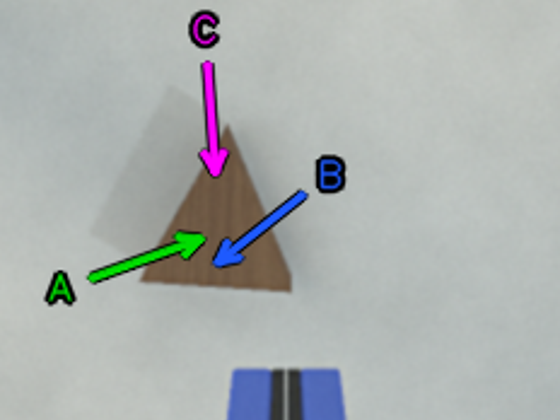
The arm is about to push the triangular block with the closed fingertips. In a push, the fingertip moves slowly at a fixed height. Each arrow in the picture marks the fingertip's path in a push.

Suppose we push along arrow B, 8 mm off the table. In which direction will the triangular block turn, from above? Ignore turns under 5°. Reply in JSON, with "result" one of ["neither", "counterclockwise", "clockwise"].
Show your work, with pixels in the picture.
The push goes from (302, 195) to (218, 262).
In the picture, it goes mostly left.
The center of mass is at (220, 230).
The push's line passes below the center of mass.
Pushing left, below the center of mass, turns it clockwise.
Answer: {"result": "clockwise"}
